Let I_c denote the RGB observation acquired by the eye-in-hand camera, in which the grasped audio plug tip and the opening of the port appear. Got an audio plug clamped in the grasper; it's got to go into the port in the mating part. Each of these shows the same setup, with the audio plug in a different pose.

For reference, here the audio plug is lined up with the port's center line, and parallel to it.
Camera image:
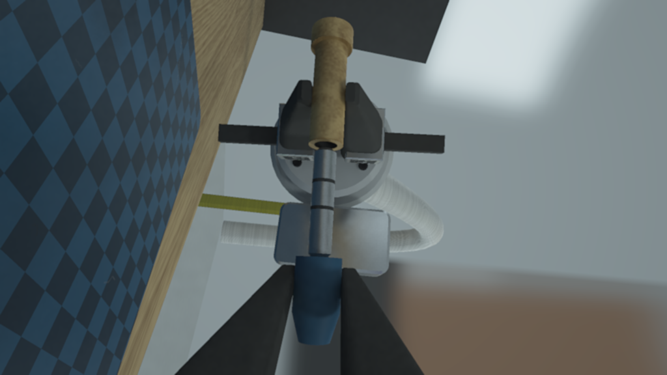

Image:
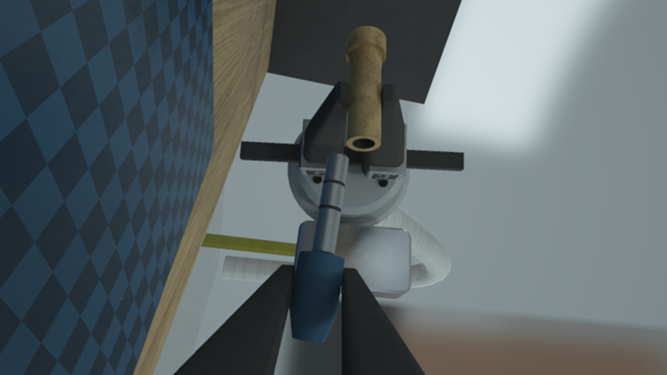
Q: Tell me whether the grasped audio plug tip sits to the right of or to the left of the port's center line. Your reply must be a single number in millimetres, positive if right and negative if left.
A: -7.2
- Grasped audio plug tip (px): (338, 155)
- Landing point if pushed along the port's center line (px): (339, 148)

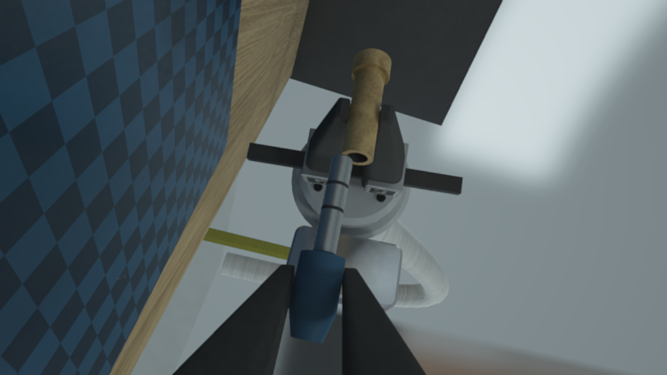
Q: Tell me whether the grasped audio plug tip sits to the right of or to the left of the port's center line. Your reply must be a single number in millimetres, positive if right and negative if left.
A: -4.2
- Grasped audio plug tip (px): (343, 157)
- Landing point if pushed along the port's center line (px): (343, 152)
